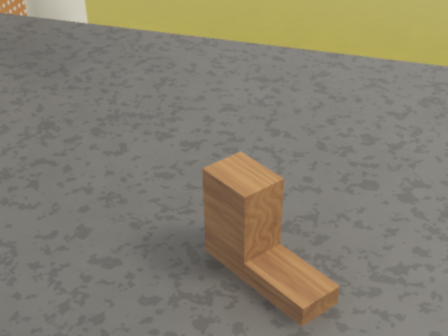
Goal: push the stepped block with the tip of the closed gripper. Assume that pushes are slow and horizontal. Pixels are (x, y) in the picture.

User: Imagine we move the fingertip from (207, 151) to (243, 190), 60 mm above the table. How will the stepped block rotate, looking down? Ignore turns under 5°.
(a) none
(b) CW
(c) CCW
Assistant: a
